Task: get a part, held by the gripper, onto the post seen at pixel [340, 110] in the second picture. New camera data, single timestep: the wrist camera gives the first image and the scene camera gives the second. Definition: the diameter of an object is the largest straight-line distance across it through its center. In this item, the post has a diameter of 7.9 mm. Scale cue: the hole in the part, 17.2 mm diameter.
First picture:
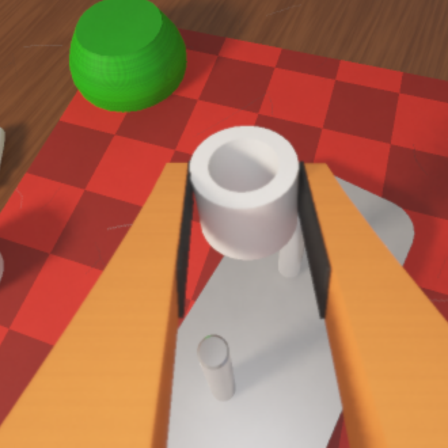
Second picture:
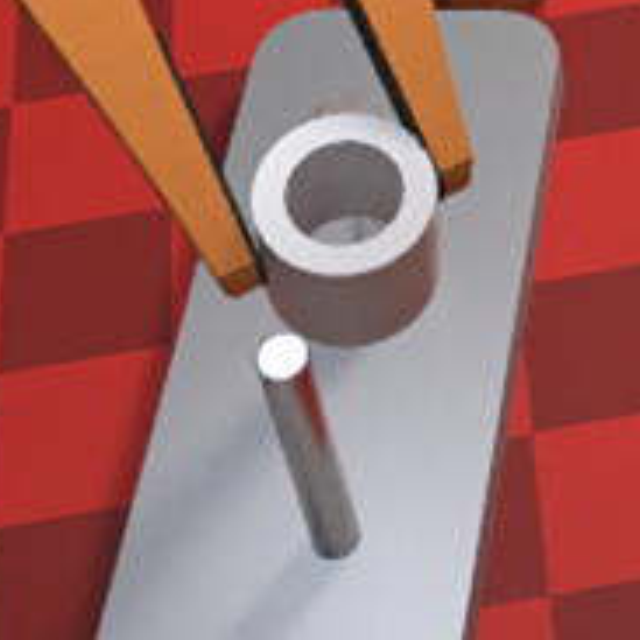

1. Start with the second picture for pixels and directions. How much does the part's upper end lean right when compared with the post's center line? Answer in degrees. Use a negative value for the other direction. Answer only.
4

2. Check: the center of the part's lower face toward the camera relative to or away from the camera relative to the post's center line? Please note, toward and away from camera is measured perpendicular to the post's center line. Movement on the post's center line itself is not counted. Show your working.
The second picture: lower end at x=352, y=268, post at x=340, y=110
The first picture: lower end at x=248, y=217, post at x=213, y=351
Let g be the gap along the axis, d the offset away from the second picture's camera, and s the offset to the right in the second picture
s ≈ -4.1 mm
In the second picture it looks -22.9 mm out along the axis: 0.65 g + 0.76 d + 0.01 s = -22.9
In the first picture it looks 28.6 mm out along the axis: 0.22 g - 0.87 d + 0.44 s = 28.6
Solving: g = 4.4 mm, d = -33.8 mm
Answer: Toward

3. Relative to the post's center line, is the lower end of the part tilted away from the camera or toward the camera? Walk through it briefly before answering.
Lower end at x=352, y=268
20 mm back along its center line: x=345, y=199
If it were straight, that would be at x=330, y=184
The difference has a component of 17.1 px toward the camera
At about 5.45 px/mm, that's 17.1 / 5.45 = 3.1 mm
Its upper end leans asin(3.1 / 20) = 9° that way, so its lower end points away from the camera
Answer: Away
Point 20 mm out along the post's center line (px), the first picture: x=206, y=328
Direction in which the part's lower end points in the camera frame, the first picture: [0.10, 0.72, 0.69]
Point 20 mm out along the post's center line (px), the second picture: x=319, y=27
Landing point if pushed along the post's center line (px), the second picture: x=357, y=285
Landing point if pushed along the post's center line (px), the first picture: x=248, y=224

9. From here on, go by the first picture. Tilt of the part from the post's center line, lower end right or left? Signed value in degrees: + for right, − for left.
2
